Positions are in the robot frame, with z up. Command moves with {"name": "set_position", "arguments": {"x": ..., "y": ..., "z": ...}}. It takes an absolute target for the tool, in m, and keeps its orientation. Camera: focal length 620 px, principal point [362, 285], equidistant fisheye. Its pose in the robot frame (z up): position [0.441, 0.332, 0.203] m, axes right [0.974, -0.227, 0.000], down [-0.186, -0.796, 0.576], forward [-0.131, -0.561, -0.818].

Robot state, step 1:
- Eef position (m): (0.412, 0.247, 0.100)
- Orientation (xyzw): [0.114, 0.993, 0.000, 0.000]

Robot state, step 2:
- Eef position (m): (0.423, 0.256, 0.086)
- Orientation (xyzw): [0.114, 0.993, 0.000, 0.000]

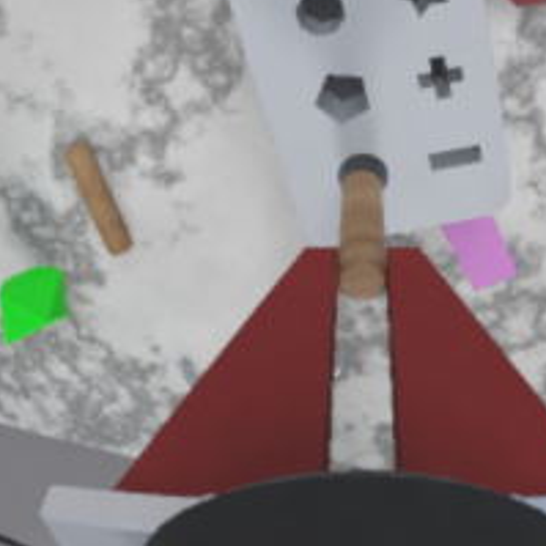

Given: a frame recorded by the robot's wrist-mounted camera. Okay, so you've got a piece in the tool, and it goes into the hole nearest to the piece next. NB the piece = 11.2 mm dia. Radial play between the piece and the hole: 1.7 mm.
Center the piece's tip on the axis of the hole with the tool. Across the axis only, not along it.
{"name": "set_position", "arguments": {"x": 0.424, "y": 0.257, "z": 0.086}}

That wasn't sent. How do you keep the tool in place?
{"name": "set_position", "arguments": {"x": 0.423, "y": 0.256, "z": 0.086}}

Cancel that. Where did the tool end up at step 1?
(0.412, 0.247, 0.100)
